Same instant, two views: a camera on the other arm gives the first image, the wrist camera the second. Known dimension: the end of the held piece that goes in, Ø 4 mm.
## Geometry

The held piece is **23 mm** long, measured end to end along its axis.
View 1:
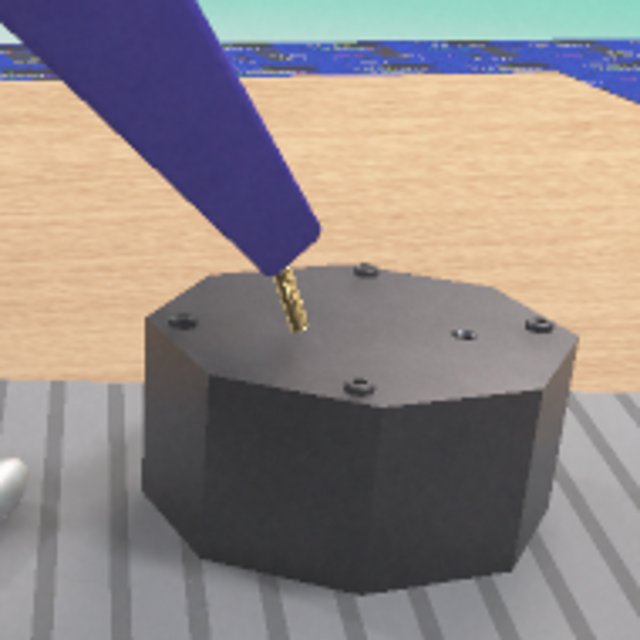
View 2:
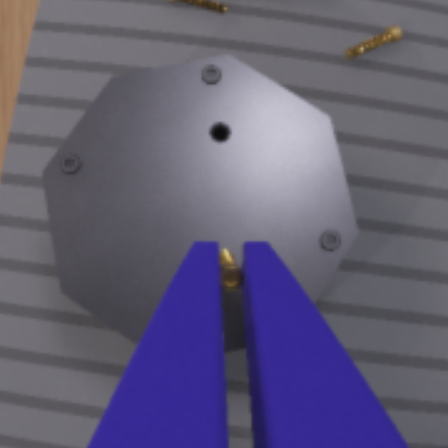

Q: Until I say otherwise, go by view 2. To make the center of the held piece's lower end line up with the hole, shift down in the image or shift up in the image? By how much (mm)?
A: Up, 36.3 mm

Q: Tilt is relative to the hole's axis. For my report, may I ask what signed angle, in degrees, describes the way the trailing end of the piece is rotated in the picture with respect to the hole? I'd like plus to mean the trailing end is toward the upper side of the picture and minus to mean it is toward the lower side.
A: -21°

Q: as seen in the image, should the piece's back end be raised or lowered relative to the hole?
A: it should be raised.

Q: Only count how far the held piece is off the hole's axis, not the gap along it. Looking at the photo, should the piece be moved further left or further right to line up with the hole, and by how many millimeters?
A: Further left, 1.3 mm
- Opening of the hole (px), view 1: [464, 334]
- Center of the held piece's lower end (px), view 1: [299, 328]
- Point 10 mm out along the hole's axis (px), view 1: [470, 287]
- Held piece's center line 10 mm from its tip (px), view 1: [285, 283]
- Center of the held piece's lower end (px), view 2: [226, 256]
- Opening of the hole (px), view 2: [220, 132]
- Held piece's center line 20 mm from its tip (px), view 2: [230, 275]
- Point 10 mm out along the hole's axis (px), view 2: [221, 120]
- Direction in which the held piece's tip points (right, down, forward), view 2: [-0.01, -0.22, 0.98]
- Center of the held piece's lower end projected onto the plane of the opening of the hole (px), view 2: [225, 258]
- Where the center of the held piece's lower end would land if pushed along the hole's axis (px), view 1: [298, 340]
